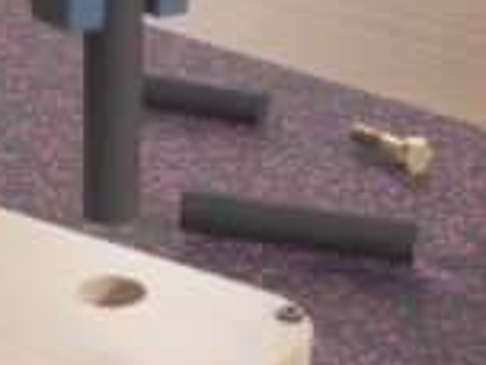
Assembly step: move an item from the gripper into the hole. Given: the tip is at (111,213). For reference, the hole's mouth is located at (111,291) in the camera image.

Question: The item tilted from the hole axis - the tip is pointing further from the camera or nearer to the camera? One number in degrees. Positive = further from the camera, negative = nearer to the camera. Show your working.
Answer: If it were straight, the item would be seen about 66° from end-on
It's seen about 66° from end-on
Its top leans 66 - 66 = 0°
Final answer: 0

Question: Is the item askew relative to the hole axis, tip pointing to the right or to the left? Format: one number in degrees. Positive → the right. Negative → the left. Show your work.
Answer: Tip at (111,213)
30 mm back along its center line: (113,23)
If it were straight, that would be at (113,23)
The difference has a component of 0.3 px to the left
At about 6.94 px/mm, that's 0.3 / 6.94 = 0.0 mm
Its top leans asin(0.0 / 30) = 0° that way
Final answer: 0

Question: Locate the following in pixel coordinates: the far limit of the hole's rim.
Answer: (111,275)

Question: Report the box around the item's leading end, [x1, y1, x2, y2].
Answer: [82, 202, 139, 225]

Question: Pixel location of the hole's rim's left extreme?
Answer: (76,291)

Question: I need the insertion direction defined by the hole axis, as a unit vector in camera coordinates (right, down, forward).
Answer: [0.01, 0.90, 0.43]

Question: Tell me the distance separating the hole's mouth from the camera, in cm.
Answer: 20.6 cm

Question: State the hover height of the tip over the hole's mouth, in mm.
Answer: 13.6

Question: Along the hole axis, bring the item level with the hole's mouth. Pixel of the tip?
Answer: (110,292)
